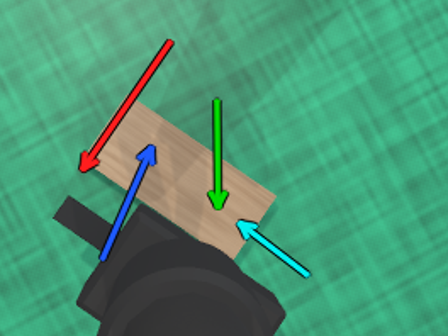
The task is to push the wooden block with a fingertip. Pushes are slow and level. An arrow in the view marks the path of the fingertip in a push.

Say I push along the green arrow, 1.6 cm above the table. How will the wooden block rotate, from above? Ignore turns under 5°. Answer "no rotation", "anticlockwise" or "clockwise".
clockwise
